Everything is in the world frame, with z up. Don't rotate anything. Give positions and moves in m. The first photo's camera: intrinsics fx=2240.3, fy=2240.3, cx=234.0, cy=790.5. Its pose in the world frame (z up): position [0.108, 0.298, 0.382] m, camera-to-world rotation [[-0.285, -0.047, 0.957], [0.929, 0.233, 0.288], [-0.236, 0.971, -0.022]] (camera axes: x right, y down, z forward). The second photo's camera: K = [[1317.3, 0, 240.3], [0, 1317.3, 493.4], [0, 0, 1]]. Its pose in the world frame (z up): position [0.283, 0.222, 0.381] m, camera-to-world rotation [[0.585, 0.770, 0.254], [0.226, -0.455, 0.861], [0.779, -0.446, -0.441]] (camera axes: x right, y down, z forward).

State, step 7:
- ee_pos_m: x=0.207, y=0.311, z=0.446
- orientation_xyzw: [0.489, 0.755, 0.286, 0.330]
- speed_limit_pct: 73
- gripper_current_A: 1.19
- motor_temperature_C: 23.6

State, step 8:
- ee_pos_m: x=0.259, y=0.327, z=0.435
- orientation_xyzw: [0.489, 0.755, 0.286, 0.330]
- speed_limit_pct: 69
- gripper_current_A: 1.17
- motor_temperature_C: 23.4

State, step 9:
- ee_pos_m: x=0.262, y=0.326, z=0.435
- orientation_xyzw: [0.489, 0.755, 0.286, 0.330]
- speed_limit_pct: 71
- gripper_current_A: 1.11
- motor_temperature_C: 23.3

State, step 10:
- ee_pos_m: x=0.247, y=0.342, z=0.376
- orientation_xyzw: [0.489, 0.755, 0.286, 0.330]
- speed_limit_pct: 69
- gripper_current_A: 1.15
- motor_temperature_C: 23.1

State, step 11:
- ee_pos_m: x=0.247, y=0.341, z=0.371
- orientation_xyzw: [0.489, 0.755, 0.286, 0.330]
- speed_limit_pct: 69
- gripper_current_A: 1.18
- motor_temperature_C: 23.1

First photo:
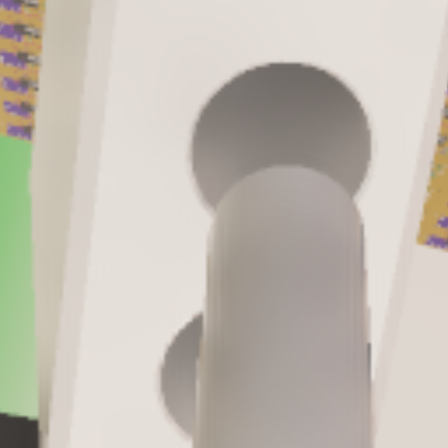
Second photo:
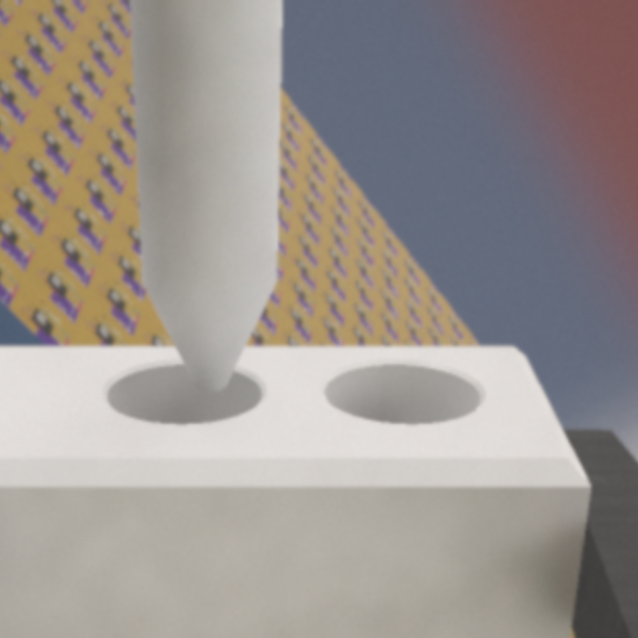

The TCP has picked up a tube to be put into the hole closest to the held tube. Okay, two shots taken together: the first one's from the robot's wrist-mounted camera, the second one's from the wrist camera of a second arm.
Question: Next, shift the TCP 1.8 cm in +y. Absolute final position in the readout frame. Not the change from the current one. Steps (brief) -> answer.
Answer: Now at x=0.247, y=0.341, z=0.371
Move by x=0.000, y=0.018, z=0.000
x: 0.247 + 0.000 = 0.247
y: 0.341 + 0.018 = 0.359
z: 0.371 + 0.000 = 0.371
=> x=0.247, y=0.359, z=0.371
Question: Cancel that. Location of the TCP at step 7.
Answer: x=0.207, y=0.311, z=0.446
